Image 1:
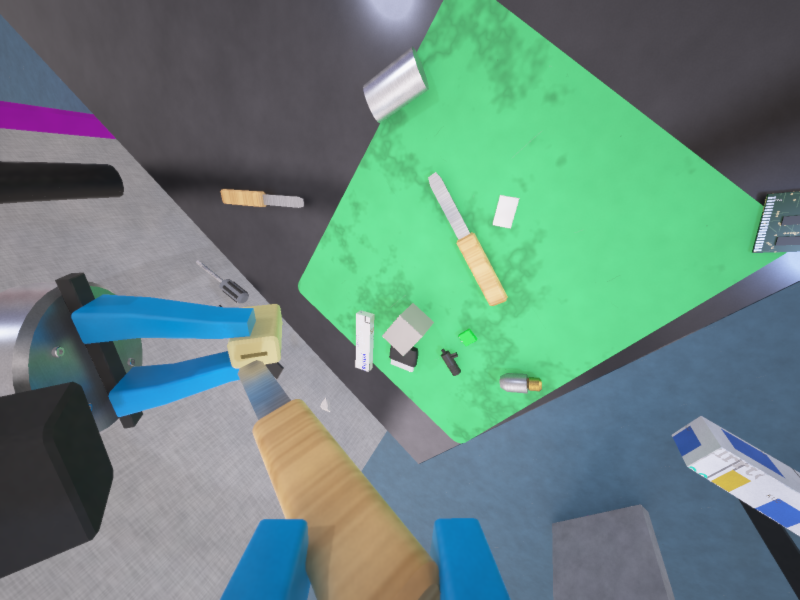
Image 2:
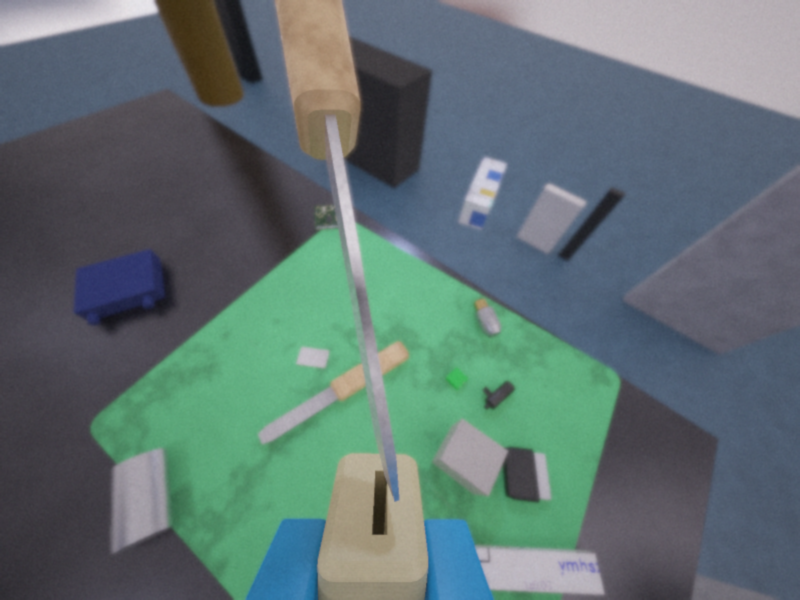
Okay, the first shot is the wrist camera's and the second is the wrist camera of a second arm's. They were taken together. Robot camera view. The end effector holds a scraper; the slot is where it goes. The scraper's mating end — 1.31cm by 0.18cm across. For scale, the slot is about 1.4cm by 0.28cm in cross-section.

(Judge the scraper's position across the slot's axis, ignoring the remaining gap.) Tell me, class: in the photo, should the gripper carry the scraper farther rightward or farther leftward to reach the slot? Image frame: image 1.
It should carry it farther rightward.

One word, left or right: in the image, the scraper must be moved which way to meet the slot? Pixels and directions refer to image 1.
right

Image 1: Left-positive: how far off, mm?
2.0 mm

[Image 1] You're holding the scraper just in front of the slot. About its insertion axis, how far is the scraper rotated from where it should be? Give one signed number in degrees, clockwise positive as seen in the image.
-13°

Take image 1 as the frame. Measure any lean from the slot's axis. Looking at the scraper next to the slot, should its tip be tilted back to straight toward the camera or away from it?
Its tip should be tilted back toward the camera.

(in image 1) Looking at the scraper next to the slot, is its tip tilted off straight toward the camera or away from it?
Its tip is tilted off away from the camera.

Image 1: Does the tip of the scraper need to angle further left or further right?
Further right

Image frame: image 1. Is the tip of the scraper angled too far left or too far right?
Too far left

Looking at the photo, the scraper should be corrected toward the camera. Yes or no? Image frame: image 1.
Yes

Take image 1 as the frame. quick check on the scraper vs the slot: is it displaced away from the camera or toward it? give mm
away from the camera, 2.6 mm
